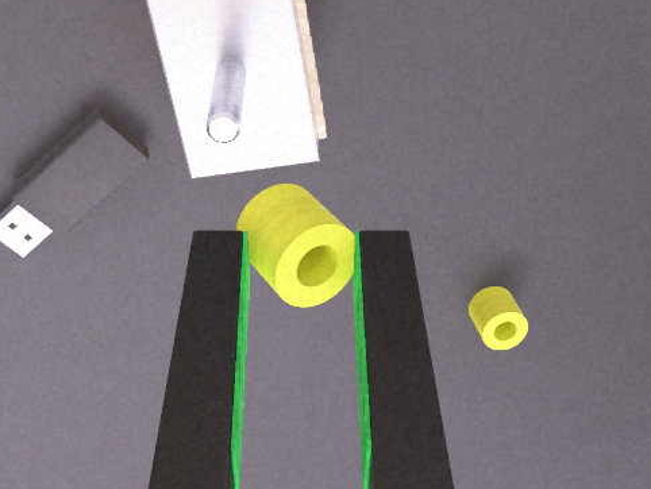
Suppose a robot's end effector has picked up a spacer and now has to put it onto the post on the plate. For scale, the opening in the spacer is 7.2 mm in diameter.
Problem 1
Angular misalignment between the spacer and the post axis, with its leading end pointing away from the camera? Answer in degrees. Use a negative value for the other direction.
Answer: 4

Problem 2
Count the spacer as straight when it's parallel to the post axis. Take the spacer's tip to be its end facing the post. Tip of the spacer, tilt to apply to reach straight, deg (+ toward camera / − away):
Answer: 4°

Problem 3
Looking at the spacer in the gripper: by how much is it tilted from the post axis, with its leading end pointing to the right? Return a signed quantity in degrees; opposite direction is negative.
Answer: -29

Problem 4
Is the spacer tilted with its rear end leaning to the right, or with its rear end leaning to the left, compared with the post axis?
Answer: Right

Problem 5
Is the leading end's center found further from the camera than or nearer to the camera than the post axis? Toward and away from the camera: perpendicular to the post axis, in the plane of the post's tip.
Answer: Nearer

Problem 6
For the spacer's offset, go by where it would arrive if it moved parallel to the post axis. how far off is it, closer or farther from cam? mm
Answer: closer, 4.0 mm

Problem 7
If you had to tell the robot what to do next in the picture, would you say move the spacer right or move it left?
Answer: I'd say move it left.

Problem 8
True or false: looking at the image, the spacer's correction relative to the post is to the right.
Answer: False

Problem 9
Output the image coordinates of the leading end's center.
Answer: [275, 223]

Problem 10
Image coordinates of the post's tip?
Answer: [223, 129]

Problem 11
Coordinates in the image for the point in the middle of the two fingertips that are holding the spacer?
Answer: [301, 254]

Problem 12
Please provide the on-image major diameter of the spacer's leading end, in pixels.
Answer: 90 px

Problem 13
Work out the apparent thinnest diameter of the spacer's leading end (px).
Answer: 67 px

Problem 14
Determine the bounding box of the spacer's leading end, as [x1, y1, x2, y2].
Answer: [234, 182, 314, 261]

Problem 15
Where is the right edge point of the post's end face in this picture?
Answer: [236, 130]

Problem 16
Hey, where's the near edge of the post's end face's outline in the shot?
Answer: [223, 117]

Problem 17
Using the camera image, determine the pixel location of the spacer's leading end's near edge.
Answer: [278, 183]

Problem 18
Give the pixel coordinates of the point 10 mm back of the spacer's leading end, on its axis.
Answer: [306, 254]

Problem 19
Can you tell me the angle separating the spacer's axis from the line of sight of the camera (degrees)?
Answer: 42 degrees

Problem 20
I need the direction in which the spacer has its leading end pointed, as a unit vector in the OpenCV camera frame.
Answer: [-0.48, -0.45, 0.75]

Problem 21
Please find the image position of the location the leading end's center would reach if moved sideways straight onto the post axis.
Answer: [208, 238]

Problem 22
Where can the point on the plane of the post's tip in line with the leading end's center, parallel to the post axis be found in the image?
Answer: [279, 116]
